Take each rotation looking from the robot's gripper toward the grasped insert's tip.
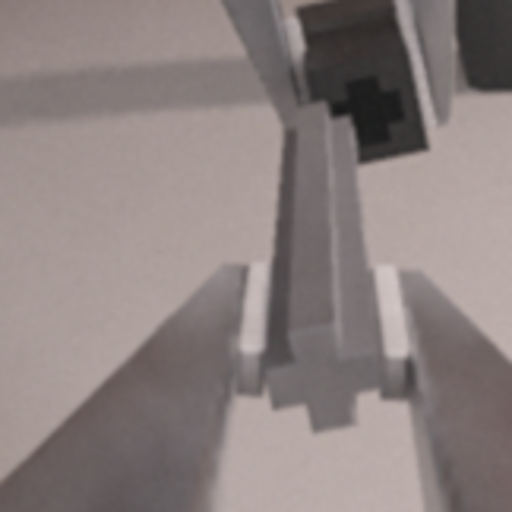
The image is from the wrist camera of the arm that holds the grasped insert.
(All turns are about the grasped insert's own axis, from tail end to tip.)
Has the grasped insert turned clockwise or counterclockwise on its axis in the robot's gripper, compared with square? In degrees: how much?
counterclockwise, 14 degrees
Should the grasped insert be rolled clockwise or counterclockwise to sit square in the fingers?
clockwise
